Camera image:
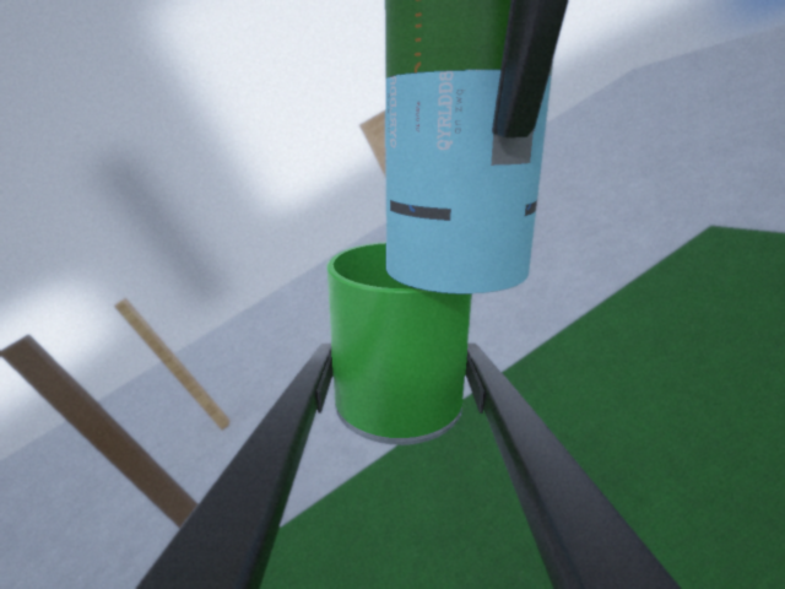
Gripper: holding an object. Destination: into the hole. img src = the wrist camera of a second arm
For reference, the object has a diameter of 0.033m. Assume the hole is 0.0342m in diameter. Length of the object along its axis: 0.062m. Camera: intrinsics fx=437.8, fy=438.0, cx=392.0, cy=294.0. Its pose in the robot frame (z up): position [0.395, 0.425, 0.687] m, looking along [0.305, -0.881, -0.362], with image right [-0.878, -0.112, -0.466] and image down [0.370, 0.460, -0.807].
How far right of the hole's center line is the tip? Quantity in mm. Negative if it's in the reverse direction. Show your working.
Tip at [456, 269], hole at [400, 262]
Gap along the axis ≈ 1.2 mm
Pushed straight in, it lands at [455, 274]
Its miss has a component of 55.6 px right
Scale that way ≈ 4.07 px/mm
Offset = 55.6 / 4.07 = 13.7 mm
Final answer: 13.7

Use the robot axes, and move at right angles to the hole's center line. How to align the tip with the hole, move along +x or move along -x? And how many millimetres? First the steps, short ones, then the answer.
Move right ≈ -13.7 mm, along [-0.88, -0.03, -0.47]
Move farther from the camera ≈ 6.9 mm, along [0.05, -1.00, -0.05]
x: -13.7 × -0.88 + 6.9 × 0.05 = 12.4 mm
Final answer: +x, 12.4 mm

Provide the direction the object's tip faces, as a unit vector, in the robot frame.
[0.45, 0.11, -0.89]

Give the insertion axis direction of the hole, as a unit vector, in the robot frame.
[0.47, 0.07, -0.88]

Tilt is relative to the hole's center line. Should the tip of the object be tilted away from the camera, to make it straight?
Yes

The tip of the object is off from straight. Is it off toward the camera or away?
toward

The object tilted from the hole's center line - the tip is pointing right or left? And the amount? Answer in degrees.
right, 1°

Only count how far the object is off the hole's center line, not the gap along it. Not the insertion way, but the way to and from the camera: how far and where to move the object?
6.9 mm farther from the camera

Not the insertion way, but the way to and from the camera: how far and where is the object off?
6.9 mm too close to the camera

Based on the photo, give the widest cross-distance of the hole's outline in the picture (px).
135 px

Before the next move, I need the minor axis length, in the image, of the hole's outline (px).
46 px

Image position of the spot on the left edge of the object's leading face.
[387, 267]

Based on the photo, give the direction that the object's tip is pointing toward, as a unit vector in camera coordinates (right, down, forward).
[0.00, 0.93, 0.37]

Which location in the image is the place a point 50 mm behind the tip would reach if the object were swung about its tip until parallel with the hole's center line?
[473, 23]
